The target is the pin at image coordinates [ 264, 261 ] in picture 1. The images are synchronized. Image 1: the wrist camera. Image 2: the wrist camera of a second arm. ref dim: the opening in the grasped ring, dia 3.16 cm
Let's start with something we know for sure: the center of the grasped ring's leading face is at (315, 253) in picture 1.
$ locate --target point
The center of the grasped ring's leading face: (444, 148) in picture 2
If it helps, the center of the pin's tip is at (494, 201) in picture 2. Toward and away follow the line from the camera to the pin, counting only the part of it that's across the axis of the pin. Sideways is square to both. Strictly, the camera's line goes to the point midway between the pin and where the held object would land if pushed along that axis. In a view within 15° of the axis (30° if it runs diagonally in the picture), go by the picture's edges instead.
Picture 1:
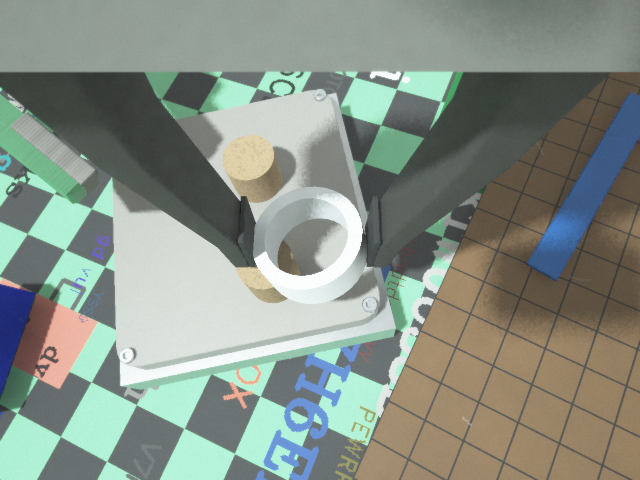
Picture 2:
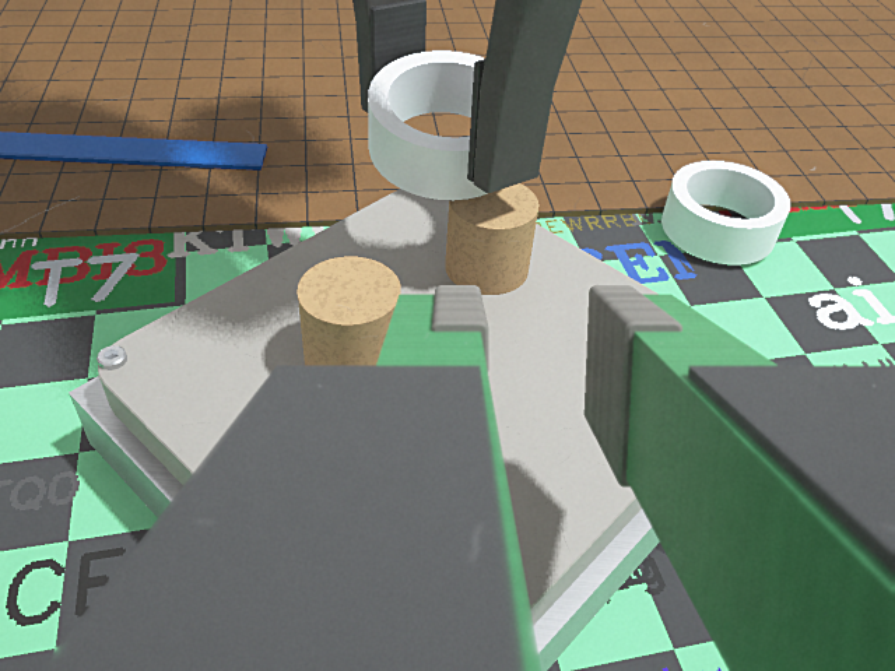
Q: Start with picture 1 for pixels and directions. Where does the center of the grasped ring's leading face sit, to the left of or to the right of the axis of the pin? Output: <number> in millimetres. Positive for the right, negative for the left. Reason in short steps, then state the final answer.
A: Lower end at (315, 253), pin at (264, 261)
Gap along the axis ≈ 5.0 mm
Pushed straight on, it lands at (316, 257)
Its miss has a component of 49.4 px to the right
Scale that way ≈ 2.46 px/mm
Offset = 49.4 / 2.46 = 20.1 mm
Final answer: +20.1
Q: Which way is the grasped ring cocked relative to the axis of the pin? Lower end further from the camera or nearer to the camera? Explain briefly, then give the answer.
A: If it were straight, the grasped ring would be seen about 21° from end-on
It's seen about 27° from end-on
Its back end leans 27 - 21 = 6° further from the camera, so its lower end points nearer to the camera
Final answer: Nearer
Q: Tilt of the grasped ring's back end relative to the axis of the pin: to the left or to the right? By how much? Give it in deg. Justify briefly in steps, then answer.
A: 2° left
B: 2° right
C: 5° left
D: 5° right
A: Lower end at (315, 253)
10 mm back along its center line: (309, 243)
If it were straight, that would be at (312, 244)
The difference has a component of 2.2 px to the left
At about 2.65 px/mm, that's 2.2 / 2.65 = 0.8 mm
Its back end leans asin(0.8 / 10) = 5° that way, so its lower end points to the right
Final answer: C
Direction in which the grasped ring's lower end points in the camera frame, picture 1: [0.21, 0.43, 0.88]
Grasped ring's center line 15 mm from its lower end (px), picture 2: (448, 102)
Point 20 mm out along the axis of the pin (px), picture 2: (501, 134)
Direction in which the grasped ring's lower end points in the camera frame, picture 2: [-0.07, 0.61, 0.79]
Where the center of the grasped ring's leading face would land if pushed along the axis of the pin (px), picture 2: (444, 163)
